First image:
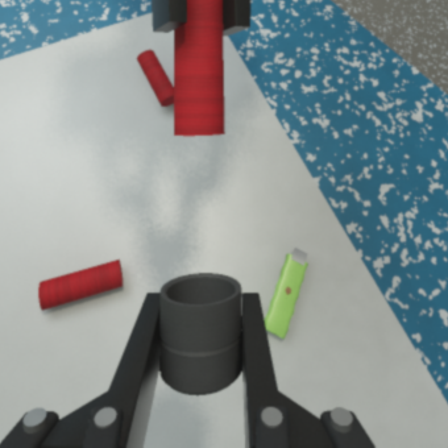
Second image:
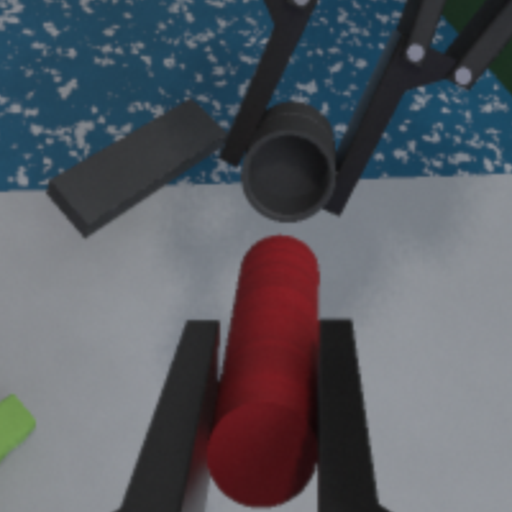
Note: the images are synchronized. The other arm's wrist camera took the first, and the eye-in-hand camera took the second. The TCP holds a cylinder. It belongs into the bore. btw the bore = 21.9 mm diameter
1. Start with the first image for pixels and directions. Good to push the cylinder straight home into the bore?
Yes. It's lined up and straight, so guide it straight in.
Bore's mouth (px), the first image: (201, 288)
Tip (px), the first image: (199, 134)
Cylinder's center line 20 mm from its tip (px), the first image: (198, 74)
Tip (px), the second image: (279, 273)
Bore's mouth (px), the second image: (288, 176)
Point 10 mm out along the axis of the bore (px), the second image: (287, 193)
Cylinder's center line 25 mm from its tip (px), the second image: (272, 348)
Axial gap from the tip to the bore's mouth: 47.8 mm
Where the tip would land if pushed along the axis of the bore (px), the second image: (288, 176)
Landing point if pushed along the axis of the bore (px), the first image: (201, 288)

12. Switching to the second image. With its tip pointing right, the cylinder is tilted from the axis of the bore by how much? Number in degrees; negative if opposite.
0
